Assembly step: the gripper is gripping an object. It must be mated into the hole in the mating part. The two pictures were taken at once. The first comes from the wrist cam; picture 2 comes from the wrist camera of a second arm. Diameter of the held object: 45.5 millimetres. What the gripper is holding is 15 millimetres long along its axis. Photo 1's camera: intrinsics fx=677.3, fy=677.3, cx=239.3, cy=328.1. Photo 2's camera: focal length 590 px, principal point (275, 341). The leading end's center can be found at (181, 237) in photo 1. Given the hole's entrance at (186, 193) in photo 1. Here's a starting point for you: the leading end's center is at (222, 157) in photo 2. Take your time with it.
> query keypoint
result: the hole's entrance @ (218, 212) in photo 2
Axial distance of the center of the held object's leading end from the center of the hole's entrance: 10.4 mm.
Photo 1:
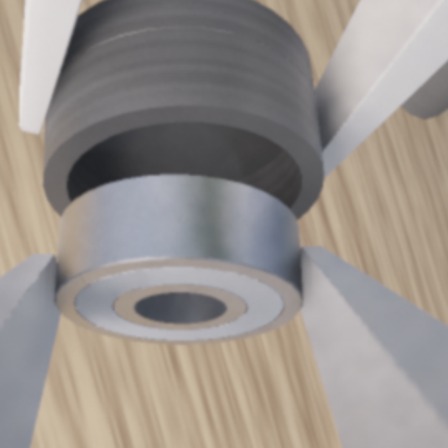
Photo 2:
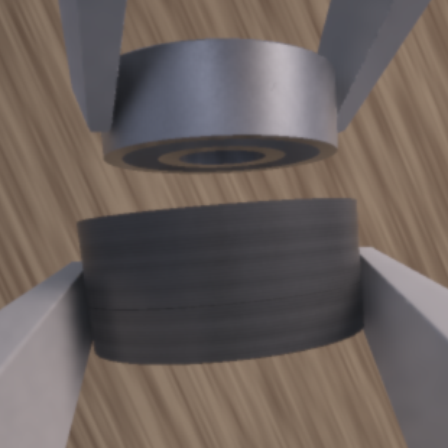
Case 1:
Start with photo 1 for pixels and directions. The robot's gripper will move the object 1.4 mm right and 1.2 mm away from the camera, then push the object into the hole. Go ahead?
No. Swing the object's rear end 2° right, pivoting on its leading end. Then make that move, and slide it straight in.
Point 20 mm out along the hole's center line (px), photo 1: (190, 285)
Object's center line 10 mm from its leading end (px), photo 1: (180, 286)
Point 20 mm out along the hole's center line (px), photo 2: (208, 108)
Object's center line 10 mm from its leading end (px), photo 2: (219, 104)
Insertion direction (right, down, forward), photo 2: [0.08, 0.98, 0.17]
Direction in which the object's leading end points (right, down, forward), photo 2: [0.05, 0.99, 0.15]
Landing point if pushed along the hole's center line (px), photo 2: (227, 211)
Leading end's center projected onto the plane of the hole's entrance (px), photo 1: (179, 190)

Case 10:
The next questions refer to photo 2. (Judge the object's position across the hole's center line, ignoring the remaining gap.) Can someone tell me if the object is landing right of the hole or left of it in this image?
It's landing right of it.
